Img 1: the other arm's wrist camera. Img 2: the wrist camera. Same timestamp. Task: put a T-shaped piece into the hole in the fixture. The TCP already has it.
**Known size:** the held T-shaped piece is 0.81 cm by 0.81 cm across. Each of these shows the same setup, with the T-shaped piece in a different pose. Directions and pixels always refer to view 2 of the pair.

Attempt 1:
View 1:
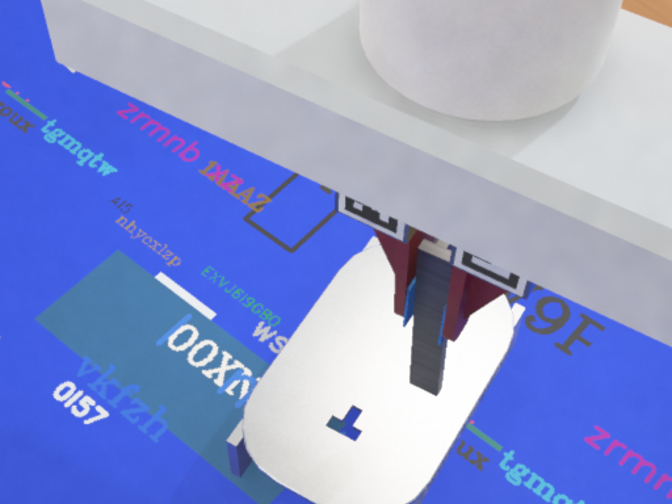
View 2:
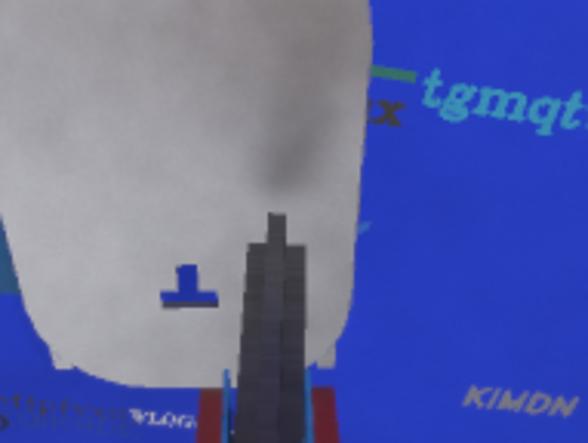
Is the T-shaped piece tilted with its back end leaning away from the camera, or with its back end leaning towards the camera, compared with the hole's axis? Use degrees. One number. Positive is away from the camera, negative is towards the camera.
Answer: 0
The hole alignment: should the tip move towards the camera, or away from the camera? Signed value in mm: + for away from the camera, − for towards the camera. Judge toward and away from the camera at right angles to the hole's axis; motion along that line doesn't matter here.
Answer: 17.8
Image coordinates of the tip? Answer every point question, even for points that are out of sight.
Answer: (277, 236)
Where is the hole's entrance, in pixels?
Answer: (188, 287)
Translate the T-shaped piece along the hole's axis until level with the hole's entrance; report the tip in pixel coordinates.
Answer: (276, 198)
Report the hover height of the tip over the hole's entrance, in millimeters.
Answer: 8.6 mm

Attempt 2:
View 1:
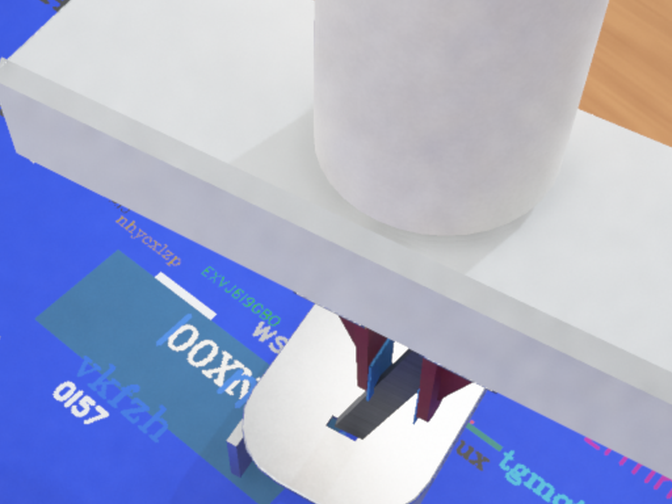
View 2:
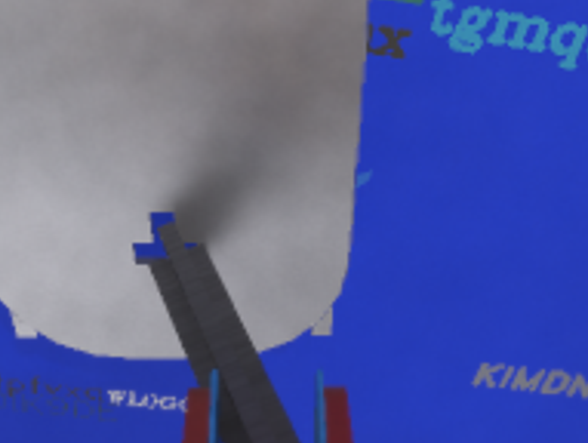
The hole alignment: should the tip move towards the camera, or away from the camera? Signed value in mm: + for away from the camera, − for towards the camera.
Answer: 0.2
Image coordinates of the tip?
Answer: (173, 246)
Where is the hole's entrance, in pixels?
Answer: (164, 238)
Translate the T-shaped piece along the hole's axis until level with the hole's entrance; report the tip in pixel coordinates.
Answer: (173, 238)
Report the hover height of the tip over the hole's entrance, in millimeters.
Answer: 1.7 mm
